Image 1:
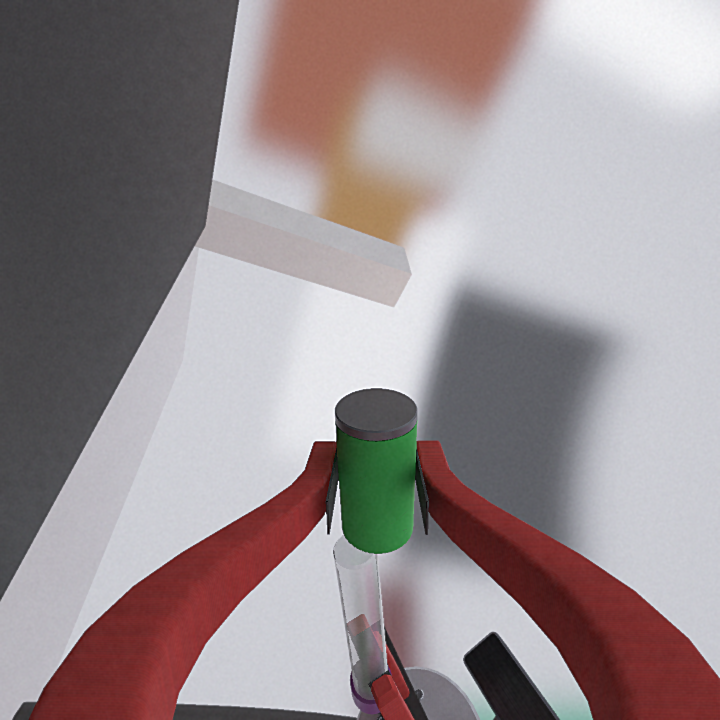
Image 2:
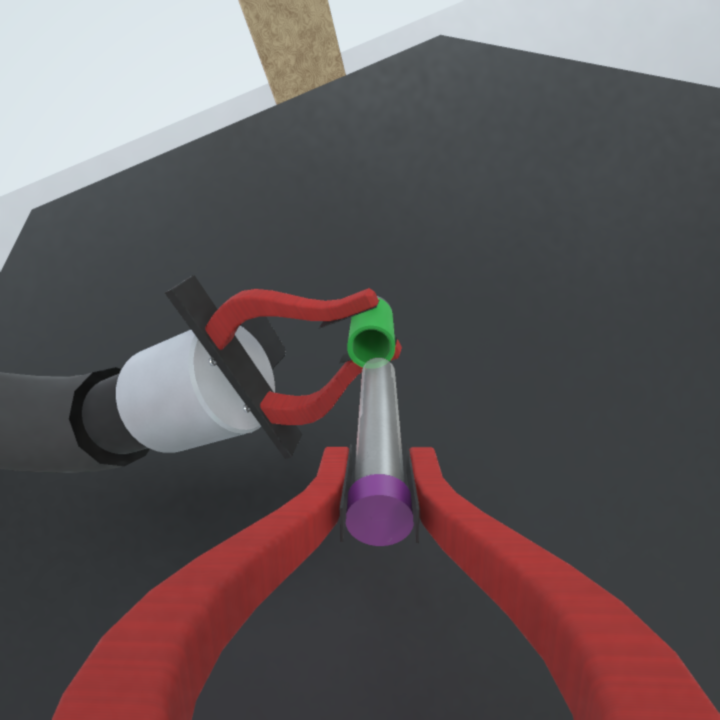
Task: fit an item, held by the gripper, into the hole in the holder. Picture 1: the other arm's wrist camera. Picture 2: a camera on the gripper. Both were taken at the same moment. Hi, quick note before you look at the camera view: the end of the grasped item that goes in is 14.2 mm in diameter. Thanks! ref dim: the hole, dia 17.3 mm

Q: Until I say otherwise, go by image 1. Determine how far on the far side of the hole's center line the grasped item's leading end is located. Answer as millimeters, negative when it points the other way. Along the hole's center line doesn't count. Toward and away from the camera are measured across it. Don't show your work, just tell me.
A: 0.6

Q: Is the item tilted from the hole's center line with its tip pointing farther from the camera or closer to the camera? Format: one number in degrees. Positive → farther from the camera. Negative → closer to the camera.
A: -1

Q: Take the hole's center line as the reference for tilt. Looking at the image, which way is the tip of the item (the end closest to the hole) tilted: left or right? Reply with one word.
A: left

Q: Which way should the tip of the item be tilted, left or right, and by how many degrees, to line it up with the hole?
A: Right, 3 degrees

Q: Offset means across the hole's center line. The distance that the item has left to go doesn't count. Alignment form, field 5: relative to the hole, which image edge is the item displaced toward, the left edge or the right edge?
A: Left edge

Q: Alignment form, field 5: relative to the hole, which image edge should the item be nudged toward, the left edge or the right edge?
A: Right edge
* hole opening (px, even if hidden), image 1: [377, 523]
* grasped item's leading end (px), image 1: [354, 547]
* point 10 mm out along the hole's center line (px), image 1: [377, 546]
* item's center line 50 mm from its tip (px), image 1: [366, 639]
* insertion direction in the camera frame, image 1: [-0.03, -0.91, -0.42]
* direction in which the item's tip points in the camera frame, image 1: [-0.08, -0.89, -0.44]
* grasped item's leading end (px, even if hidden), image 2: [378, 371]
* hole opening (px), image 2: [371, 347]
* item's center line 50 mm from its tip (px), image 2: [378, 439]
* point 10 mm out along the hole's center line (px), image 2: [370, 357]
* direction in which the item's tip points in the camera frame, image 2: [0.04, -0.41, 0.91]
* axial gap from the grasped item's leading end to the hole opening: 10.7 mm
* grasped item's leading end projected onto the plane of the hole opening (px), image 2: [378, 360]
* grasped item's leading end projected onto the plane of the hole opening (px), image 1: [353, 522]

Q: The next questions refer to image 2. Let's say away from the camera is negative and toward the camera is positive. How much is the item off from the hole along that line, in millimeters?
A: -6.4 mm

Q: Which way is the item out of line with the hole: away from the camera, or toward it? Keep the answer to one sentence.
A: It is out of line away from the camera.
